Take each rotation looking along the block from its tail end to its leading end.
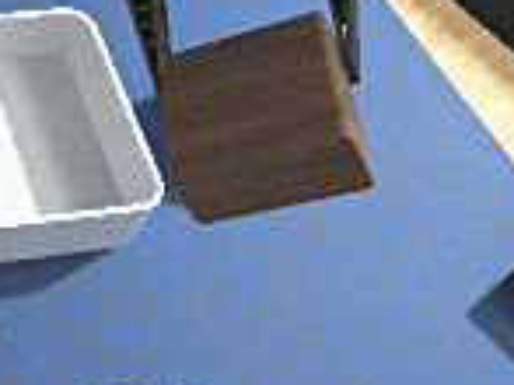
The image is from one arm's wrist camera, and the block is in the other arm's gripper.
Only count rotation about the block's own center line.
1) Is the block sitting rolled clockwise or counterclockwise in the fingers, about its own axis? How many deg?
4.0 degrees clockwise
